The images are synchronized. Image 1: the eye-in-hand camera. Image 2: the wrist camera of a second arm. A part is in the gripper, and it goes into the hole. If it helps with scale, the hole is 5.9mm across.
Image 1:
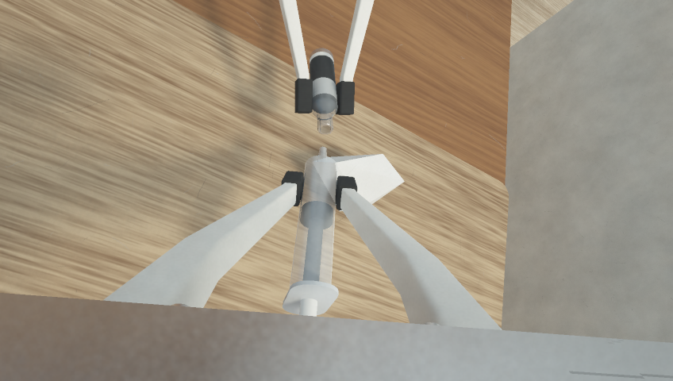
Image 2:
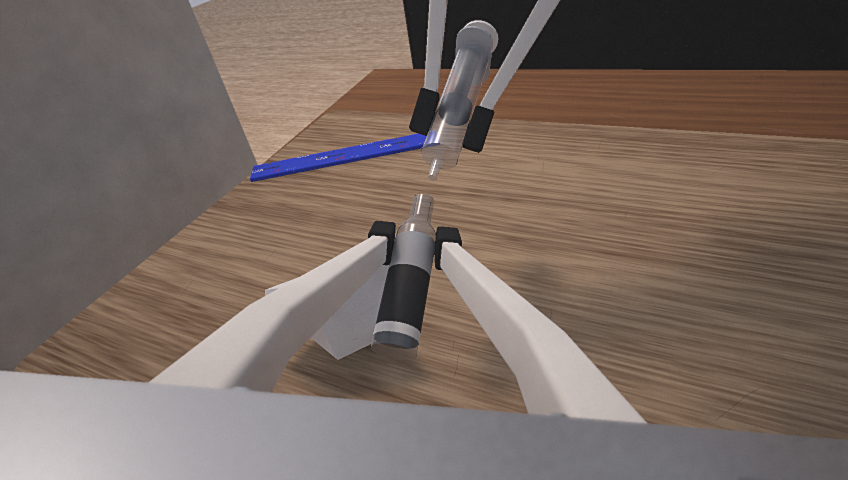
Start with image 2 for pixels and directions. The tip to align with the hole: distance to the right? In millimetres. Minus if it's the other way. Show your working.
Tip at (432, 177), hole at (423, 199)
Gap along the axis ≈ 13.0 mm
Pushed straight in, it lands at (427, 202)
Its miss has a component of 4.1 px to the right
Scale that way ≈ 2.49 px/mm
Offset = 4.1 / 2.49 = 1.6 mm
Answer: -1.6
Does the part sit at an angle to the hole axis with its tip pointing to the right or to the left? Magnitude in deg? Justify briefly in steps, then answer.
Tip at (432, 177)
50 mm back along its center line: (459, 97)
If it were straight, that would be at (447, 97)
The difference has a component of 11.4 px to the right
At about 2.11 px/mm, that's 11.4 / 2.11 = 5.4 mm
Its tail end leans asin(5.4 / 50) = 6° that way, so its tip points to the left
Answer: left, 6°
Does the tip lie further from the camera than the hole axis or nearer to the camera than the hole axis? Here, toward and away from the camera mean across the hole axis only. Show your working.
Image 2: tip at (432, 177), hole at (423, 199)
Image 1: tip at (323, 149), hole at (325, 129)
Let g be the gap along the axis, d the offset away from image 2's camera, and s the offset to the right in image 2
s ≈ 1.7 mm
In image 2 it looks 9.6 mm out along the axis: 0.8 g - 0.6 d = 9.6
In image 1 it looks 10.0 mm out along the axis: 0.71 g + 0.69 d - 0.11 s = 10.0
Solving: g = 13.0 mm, d = 1.4 mm
Answer: further
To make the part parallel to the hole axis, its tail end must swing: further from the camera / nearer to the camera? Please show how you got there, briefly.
Tip at (432, 177)
50 mm back along its center line: (459, 97)
If it were straight, that would be at (447, 97)
The difference has a component of 2.6 px nearer to the camera
At about 1.68 px/mm, that's 2.6 / 1.68 = 1.5 mm
Its tail end leans asin(1.5 / 50) = 2° that way, so its tip points further from the camera
Answer: further
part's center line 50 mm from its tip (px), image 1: (315, 231)
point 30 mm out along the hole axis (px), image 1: (328, 173)
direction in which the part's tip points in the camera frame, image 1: [0.04, -0.79, 0.61]
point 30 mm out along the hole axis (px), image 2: (434, 145)
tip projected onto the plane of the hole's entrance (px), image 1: (322, 131)
